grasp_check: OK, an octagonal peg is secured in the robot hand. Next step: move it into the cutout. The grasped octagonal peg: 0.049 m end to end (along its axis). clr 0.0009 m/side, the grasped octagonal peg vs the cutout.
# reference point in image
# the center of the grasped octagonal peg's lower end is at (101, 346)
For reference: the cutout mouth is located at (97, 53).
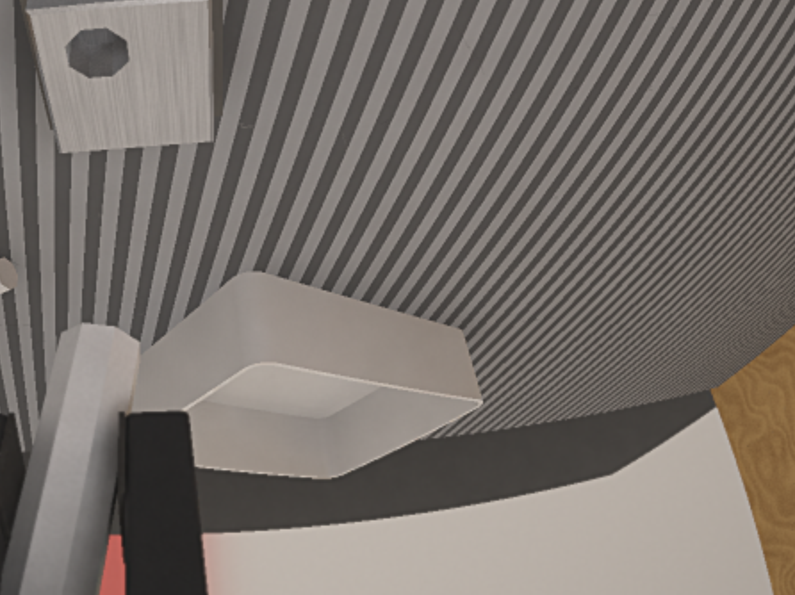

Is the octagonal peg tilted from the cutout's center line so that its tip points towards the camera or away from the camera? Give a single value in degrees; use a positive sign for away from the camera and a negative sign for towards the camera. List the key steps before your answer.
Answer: If it were straight, the octagonal peg would be seen about 62° from end-on
It's seen about 59° from end-on
Its back end leans 62 - 59 = 3° towards the camera, so its tip points away from the camera
Final answer: 3
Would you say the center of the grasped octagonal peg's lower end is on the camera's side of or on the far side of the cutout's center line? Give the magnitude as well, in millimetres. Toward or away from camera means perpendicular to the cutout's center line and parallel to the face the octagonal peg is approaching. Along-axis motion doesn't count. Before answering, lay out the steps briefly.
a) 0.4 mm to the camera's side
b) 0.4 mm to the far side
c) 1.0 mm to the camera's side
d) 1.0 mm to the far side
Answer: Tip at (101, 346), cutout at (97, 53)
Gap along the axis ≈ 81.4 mm
Pushed straight in, it lands at (104, 56)
Its miss has a component of 3.0 px away from the camera
Scale that way ≈ 3.07 px/mm
Offset = 3.0 / 3.07 = 1.0 mm
Final answer: d
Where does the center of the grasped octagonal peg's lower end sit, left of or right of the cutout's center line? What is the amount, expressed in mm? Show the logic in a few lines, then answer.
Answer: Tip at (101, 346), cutout at (97, 53)
Gap along the axis ≈ 81.4 mm
Pushed straight in, it lands at (104, 56)
Its miss has a component of 6.8 px right
Scale that way ≈ 3.92 px/mm
Offset = 6.8 / 3.92 = 1.7 mm
Final answer: 1.7 mm right
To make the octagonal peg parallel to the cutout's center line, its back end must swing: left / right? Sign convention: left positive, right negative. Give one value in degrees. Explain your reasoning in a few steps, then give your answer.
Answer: Tip at (101, 346)
30 mm back along its center line: (68, 504)
If it were straight, that would be at (101, 510)
The difference has a component of 33.0 px left
At about 6.44 px/mm, that's 33.0 / 6.44 = 5.1 mm
Its back end leans asin(5.1 / 30) = 10° that way, so its tip points right
Final answer: -10
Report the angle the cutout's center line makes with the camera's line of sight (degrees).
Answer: 38
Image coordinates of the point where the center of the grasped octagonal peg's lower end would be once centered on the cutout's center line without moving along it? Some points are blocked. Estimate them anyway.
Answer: (91, 343)
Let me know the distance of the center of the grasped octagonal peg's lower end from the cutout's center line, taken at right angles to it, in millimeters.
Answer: 2.0
